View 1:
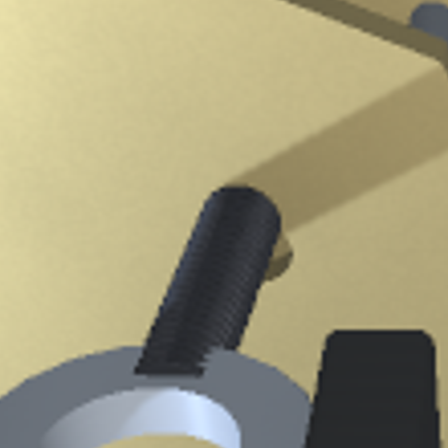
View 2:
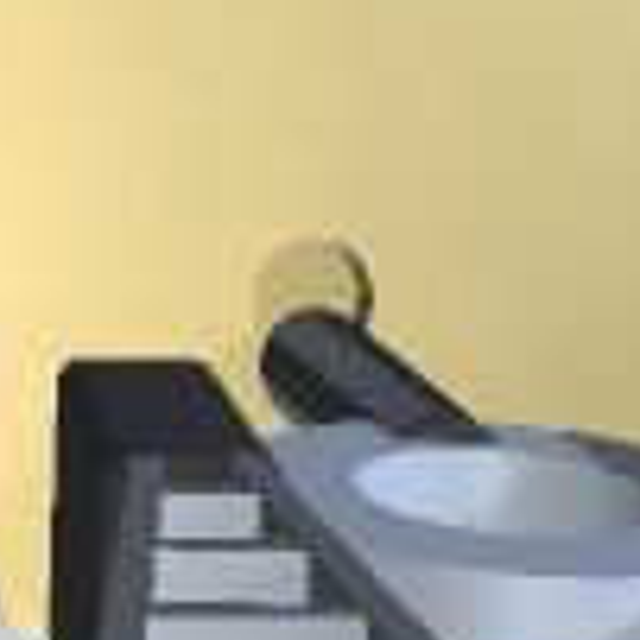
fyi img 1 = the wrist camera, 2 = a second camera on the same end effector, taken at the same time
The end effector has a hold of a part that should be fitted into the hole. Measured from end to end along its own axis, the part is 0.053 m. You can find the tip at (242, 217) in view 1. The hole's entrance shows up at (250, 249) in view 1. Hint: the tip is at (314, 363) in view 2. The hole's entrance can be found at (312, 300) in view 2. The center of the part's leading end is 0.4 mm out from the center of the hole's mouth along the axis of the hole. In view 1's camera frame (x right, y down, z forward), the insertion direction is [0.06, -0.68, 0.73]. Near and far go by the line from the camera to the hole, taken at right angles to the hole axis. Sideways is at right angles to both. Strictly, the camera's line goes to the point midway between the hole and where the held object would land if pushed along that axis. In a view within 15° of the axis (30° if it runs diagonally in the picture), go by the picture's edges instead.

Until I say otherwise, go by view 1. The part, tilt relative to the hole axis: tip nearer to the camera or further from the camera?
further
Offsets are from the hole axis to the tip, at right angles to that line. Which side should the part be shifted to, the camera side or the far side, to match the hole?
The far side, 3.9 mm.
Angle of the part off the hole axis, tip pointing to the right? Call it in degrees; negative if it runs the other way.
1
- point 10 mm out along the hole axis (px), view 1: (229, 313)
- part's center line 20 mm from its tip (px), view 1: (195, 338)
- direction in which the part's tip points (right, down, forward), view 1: [0.05, -0.62, 0.78]
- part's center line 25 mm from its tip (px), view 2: (426, 465)
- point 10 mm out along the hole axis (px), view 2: (354, 322)
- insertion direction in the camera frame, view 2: [-0.13, 0.01, 0.99]
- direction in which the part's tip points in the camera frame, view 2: [-0.13, -0.07, 0.99]
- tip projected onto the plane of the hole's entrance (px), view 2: (312, 362)
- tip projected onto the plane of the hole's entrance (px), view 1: (243, 215)
